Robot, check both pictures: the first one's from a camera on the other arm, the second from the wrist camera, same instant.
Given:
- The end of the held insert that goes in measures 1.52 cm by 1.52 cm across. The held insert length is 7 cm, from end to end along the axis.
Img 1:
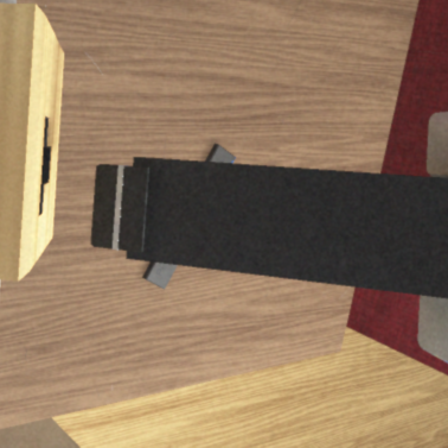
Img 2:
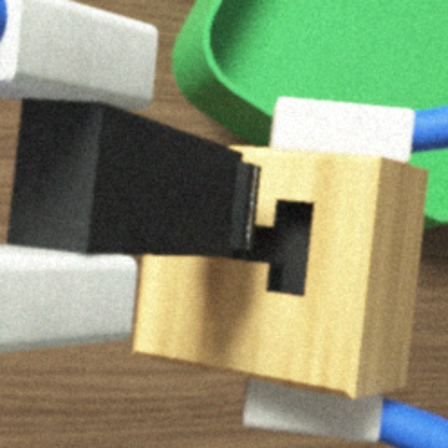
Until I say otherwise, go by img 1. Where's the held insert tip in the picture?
x=101, y=202

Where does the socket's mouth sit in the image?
x=46, y=165

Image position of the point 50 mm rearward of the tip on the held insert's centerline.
x=398, y=231

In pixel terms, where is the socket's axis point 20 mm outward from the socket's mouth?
x=155, y=172

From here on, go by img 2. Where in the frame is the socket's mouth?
x=266, y=244

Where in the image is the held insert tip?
x=218, y=203

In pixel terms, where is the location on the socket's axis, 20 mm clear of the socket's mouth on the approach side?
x=216, y=241

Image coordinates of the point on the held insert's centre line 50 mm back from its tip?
x=114, y=185

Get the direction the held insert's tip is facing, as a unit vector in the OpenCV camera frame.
[0.38, 0.03, 0.92]

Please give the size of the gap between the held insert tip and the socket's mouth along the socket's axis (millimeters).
10.6 mm

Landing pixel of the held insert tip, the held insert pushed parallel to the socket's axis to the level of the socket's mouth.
x=244, y=207

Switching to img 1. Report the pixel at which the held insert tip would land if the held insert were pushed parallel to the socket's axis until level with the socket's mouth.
x=46, y=198

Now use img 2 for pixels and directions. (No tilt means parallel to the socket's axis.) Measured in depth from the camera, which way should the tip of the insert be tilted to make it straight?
Toward the camera

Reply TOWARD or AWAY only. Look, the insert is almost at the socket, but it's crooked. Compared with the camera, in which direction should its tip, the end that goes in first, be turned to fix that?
TOWARD

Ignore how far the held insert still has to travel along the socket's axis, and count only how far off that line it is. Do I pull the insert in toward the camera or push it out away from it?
Pull it in toward the camera, 5.4 mm.

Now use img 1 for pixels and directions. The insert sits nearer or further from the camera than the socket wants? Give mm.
Further, 5.8 mm.

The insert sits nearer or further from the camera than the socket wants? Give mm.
Further, 5.8 mm.
